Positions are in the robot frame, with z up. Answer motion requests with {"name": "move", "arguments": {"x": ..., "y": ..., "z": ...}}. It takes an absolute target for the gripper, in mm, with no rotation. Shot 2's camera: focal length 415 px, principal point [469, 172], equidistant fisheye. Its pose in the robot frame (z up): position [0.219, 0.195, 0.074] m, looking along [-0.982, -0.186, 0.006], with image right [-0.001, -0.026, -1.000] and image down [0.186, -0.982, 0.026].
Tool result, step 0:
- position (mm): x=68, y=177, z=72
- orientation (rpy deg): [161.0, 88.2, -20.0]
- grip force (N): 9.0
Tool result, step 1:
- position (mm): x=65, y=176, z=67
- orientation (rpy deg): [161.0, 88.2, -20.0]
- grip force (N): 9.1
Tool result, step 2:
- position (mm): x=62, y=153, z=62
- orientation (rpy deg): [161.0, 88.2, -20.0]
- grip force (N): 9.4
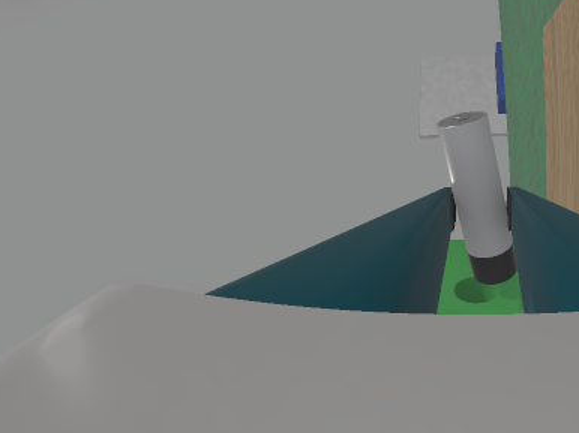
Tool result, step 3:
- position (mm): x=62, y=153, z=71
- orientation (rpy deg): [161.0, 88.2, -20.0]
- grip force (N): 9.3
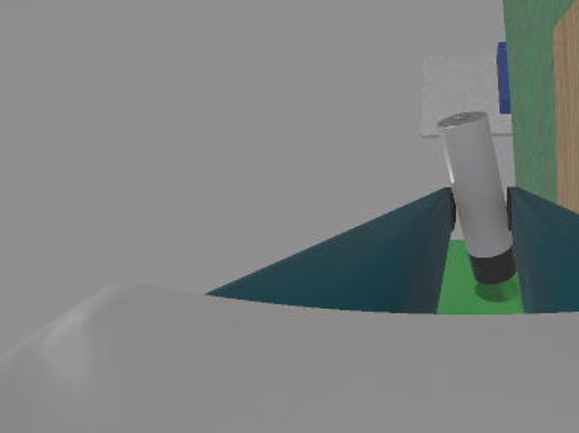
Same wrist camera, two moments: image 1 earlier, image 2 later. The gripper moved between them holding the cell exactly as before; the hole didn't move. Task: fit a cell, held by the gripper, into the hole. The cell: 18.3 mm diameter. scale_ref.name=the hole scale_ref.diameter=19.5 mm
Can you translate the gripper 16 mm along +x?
{"name": "move", "arguments": {"x": 78, "y": 153, "z": 71}}
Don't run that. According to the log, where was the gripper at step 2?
x=62, y=153, z=62
